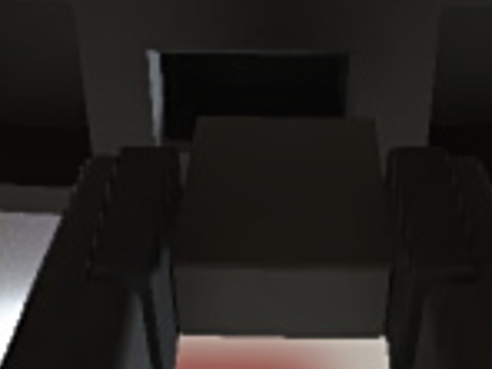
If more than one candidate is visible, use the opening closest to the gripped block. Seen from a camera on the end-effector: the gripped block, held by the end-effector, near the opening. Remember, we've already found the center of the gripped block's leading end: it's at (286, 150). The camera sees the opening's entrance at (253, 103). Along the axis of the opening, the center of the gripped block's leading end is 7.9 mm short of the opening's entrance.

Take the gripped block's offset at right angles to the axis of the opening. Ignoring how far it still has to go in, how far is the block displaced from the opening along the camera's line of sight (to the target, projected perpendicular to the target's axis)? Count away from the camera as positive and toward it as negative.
+1.0 mm

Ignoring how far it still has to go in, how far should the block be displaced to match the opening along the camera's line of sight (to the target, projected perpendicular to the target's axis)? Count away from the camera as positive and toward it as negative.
-1.0 mm

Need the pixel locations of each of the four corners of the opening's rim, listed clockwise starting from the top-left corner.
(157, 57), (349, 58), (345, 146), (164, 145)

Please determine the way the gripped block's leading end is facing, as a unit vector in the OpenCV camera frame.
[0.03, -0.39, 0.92]

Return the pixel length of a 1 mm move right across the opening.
8.5

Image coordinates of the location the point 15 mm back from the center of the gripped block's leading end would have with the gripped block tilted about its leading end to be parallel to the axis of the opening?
(285, 240)

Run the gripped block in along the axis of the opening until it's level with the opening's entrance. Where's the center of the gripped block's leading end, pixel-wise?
(286, 112)
